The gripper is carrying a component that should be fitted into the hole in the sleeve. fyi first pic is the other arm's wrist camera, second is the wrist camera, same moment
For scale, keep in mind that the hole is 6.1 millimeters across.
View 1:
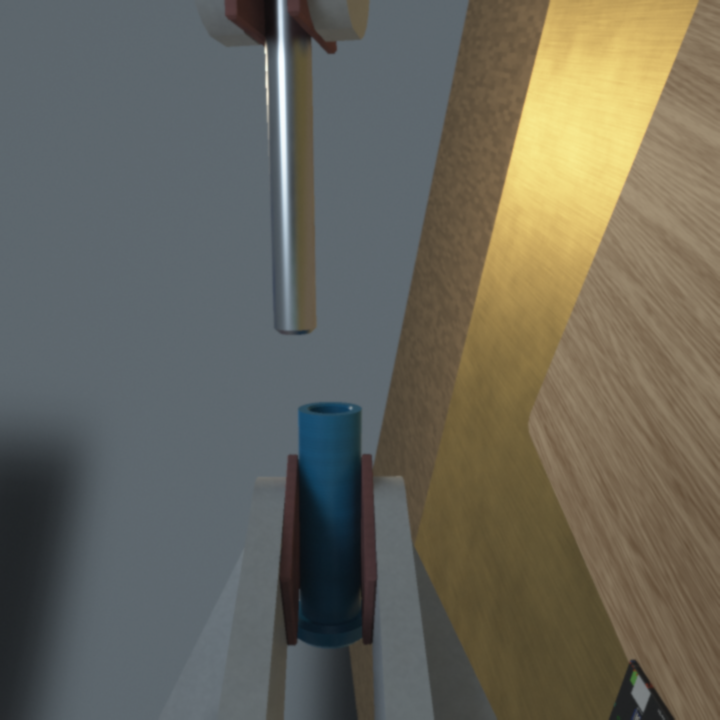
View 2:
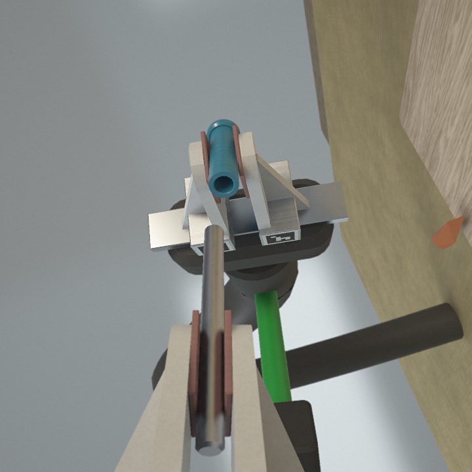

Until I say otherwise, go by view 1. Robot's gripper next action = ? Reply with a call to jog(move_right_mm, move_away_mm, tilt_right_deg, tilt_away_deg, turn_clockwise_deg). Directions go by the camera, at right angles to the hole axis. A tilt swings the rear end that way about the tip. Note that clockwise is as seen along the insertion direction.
jog(4.8, 7.2, 1, 3, 0)
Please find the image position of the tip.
(295, 332)
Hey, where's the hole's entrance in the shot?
(330, 408)
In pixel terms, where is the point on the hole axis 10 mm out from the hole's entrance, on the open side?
(329, 341)
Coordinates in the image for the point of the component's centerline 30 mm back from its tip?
(289, 96)
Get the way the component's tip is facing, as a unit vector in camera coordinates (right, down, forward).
[0.00, 0.98, 0.20]
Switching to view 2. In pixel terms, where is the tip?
(214, 230)
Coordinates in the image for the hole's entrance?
(223, 185)
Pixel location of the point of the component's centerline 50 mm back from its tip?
(211, 383)
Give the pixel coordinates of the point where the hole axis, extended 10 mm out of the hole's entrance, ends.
(224, 203)
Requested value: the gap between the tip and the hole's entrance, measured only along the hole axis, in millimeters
12 mm
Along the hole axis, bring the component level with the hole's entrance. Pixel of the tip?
(214, 207)
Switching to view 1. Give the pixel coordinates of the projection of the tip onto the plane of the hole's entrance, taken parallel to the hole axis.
(296, 420)
